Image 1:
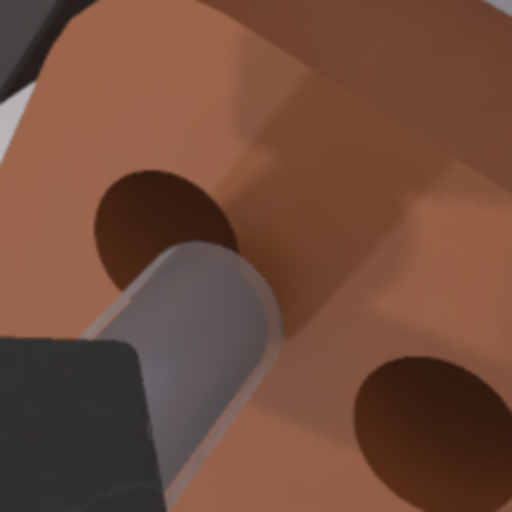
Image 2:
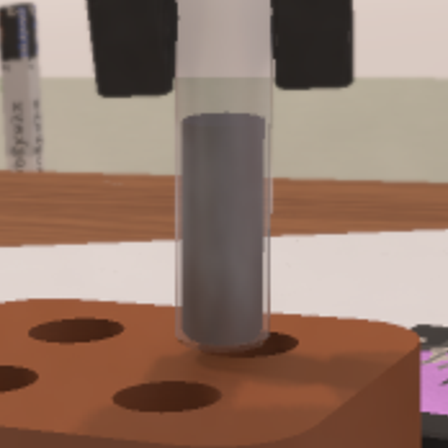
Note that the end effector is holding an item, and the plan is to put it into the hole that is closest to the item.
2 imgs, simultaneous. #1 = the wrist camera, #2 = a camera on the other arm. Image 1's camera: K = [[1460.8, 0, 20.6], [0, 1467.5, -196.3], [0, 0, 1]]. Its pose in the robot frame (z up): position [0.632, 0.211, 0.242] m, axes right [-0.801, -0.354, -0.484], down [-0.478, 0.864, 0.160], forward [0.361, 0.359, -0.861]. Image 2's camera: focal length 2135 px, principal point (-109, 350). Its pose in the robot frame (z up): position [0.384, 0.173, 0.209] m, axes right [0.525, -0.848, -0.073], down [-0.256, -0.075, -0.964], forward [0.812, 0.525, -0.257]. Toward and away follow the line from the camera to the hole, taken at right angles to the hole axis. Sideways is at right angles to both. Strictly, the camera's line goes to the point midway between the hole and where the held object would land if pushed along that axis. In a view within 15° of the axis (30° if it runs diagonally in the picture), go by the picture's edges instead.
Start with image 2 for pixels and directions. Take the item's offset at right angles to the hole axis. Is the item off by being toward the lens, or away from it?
Toward the lens, 6 mm.

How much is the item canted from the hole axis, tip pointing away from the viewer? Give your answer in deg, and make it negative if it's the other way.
1

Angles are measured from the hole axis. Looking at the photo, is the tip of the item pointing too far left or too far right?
It's pointing too far left.

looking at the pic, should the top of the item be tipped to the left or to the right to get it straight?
left

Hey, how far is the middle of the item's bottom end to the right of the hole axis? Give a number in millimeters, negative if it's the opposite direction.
-3

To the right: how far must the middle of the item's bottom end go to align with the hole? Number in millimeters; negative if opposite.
3
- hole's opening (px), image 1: (165, 246)
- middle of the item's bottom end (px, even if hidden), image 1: (214, 310)
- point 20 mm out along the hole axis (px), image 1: (61, 356)
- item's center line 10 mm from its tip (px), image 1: (169, 363)
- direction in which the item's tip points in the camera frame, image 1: [0.47, -0.12, 0.87]
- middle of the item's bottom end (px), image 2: (221, 340)
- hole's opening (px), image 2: (247, 344)
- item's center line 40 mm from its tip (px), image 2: (223, 46)
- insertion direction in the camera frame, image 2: [0.07, 0.96, 0.26]
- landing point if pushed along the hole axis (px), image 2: (222, 355)
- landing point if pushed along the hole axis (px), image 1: (223, 298)

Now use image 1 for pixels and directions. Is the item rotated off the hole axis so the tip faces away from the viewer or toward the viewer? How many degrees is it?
away, 2°
